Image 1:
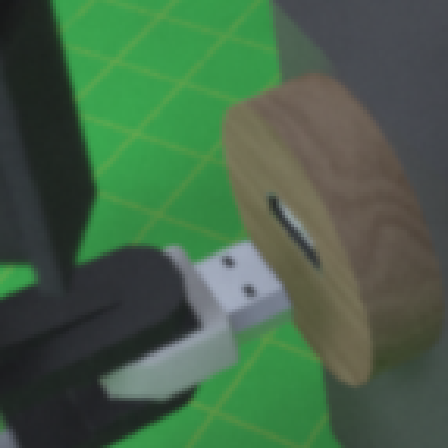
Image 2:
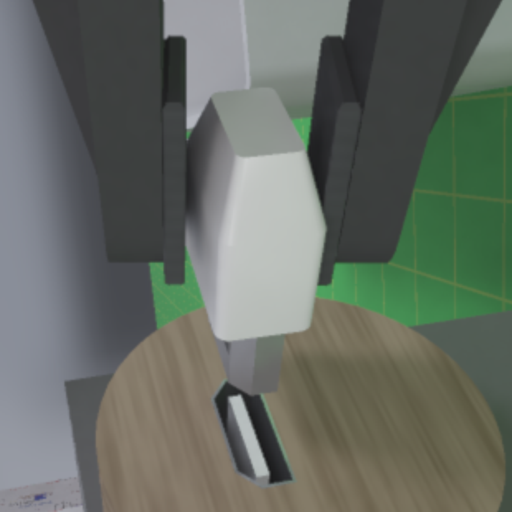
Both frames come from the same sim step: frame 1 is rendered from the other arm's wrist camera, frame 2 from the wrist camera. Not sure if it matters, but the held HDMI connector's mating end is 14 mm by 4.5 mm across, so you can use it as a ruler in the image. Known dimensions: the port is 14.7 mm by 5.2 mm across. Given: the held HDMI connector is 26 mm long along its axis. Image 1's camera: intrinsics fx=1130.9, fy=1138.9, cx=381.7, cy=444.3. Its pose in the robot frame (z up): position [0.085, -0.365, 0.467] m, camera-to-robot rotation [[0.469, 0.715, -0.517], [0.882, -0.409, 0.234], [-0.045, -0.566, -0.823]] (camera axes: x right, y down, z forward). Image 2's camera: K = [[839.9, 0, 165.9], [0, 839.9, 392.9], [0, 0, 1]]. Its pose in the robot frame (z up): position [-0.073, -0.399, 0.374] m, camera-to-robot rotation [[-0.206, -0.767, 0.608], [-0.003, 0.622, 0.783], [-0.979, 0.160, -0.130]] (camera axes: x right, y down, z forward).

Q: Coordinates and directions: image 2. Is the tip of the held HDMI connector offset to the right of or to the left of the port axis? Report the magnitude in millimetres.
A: left, 2 mm
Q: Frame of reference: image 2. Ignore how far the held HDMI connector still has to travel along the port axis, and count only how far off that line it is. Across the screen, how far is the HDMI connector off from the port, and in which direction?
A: 2 mm to the left
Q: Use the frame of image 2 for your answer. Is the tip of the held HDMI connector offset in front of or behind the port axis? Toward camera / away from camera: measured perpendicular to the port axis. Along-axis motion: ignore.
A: behind
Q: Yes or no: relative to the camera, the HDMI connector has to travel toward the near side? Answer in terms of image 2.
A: Yes
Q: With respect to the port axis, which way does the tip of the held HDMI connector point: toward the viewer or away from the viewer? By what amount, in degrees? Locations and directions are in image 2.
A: 0 degrees
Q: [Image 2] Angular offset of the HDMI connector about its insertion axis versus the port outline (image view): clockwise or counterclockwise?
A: clockwise
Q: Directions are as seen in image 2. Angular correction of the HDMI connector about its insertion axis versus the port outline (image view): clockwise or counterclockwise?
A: counterclockwise
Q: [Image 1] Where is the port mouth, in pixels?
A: (293, 228)
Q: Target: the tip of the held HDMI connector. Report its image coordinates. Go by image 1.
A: (269, 274)
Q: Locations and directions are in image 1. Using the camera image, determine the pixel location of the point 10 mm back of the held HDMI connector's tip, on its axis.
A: (203, 305)
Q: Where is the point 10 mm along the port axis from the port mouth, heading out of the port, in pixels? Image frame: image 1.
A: (229, 258)
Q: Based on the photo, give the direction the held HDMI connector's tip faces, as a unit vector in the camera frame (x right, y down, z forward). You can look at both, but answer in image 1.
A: [0.85, -0.45, 0.26]
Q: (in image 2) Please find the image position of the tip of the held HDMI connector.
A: (238, 347)
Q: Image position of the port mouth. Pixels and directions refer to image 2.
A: (248, 429)
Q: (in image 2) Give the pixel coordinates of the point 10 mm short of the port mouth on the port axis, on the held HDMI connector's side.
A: (255, 364)
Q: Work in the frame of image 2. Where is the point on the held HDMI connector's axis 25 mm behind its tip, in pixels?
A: (255, 133)
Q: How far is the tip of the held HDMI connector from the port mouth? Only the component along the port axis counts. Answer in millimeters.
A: 7 mm
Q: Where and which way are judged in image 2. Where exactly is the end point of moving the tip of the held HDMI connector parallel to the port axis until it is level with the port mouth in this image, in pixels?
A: (235, 391)
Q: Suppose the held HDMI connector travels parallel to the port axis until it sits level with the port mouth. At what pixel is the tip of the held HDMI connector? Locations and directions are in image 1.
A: (313, 253)
